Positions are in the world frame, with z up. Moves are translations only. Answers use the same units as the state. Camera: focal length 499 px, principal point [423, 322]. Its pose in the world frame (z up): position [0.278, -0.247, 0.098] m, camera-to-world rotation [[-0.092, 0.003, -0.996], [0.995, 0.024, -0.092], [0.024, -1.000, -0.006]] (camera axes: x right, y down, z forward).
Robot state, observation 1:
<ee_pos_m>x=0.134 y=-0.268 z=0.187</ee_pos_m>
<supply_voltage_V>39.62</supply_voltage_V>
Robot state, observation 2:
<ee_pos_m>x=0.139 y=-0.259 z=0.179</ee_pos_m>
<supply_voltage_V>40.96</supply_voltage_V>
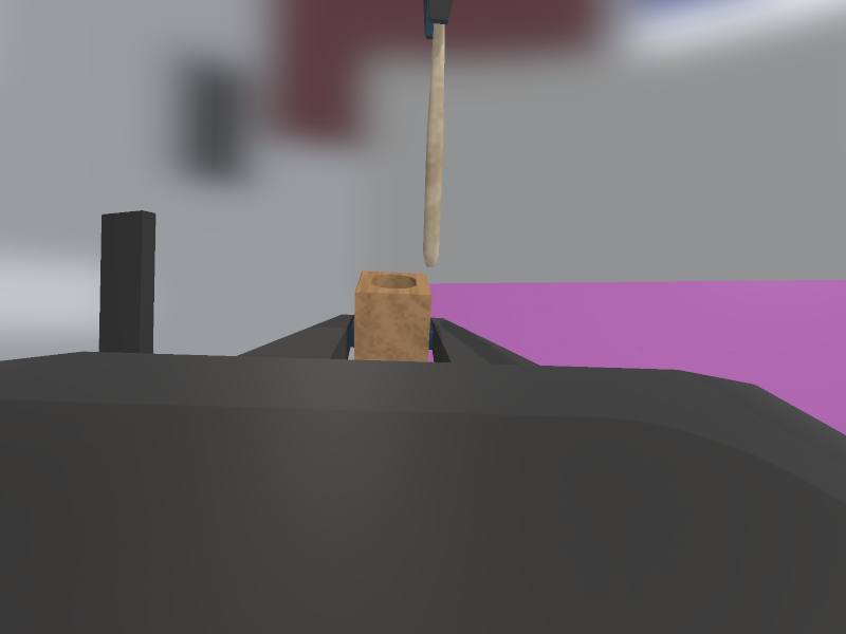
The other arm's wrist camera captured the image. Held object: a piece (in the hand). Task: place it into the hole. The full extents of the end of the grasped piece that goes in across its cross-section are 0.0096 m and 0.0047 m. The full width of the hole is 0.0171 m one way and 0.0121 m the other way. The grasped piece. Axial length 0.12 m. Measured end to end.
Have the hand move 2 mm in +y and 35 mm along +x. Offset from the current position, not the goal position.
x=0.035 y=0.002 z=0.000
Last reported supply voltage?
40.96 V
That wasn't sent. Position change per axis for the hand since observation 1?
x=0.005 y=0.009 z=-0.008
